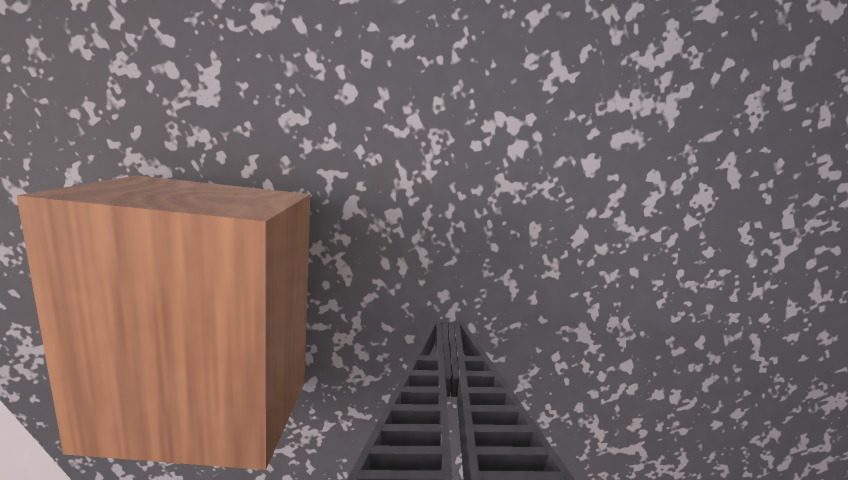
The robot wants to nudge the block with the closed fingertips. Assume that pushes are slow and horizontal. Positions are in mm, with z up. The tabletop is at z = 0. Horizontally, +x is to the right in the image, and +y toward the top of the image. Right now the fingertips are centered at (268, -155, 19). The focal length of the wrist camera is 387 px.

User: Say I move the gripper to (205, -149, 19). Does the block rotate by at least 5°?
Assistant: No.

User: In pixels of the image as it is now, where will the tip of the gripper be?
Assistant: (241, 313)

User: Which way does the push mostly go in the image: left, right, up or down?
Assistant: left

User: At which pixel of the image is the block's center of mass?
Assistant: (197, 313)

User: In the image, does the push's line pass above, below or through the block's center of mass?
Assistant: Through it
